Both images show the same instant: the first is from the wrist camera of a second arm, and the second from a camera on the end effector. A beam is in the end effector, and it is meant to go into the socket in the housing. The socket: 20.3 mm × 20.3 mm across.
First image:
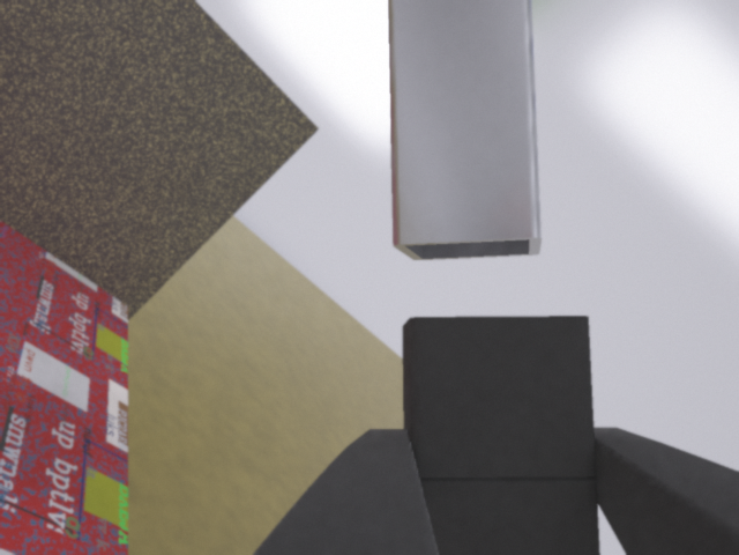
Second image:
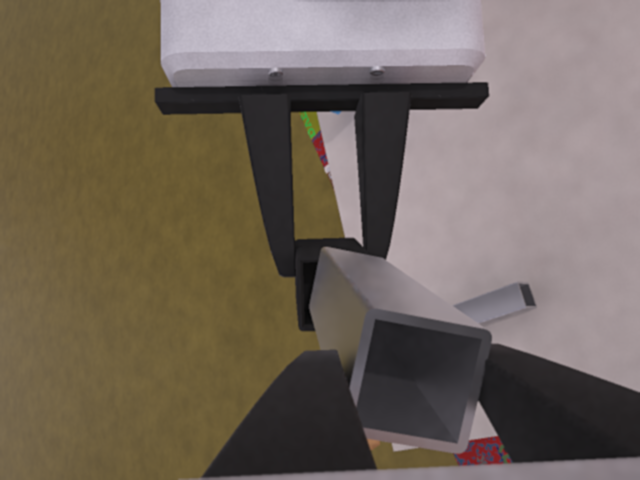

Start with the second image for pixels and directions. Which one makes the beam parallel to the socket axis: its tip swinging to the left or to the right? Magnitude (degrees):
Right, 1°
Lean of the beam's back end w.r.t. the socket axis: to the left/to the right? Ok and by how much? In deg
Right, 1°
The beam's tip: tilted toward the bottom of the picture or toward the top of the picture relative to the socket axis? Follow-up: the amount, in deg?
Down, 2°
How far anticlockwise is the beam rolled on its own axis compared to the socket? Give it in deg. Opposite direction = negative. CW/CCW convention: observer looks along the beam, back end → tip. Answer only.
-13
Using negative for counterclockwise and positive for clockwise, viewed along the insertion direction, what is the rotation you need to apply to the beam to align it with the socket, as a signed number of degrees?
-13°
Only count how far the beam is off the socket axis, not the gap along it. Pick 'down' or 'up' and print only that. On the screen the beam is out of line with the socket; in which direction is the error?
up
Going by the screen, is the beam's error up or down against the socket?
The error is up on the screen.
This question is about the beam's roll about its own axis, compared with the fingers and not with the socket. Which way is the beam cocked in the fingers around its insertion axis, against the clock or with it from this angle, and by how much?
With the clock, 13°
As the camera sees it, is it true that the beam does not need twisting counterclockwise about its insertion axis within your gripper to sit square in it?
No
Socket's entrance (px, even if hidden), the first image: (485,322)
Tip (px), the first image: (470,250)
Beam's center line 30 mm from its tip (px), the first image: (464,53)
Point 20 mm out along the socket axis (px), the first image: (482,194)
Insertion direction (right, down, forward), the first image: [0.01, 0.99, -0.13]
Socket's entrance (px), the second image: (335,293)
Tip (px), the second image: (347,284)
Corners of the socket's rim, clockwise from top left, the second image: (302,262), (366,260), (367,322), (304,325)
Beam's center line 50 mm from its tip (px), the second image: (375,323)
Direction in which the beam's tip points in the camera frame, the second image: [-0.07, -0.09, 0.99]
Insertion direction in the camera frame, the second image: [-0.06, -0.13, 0.99]
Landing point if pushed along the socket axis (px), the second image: (343,277)
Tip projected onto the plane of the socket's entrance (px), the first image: (472,320)
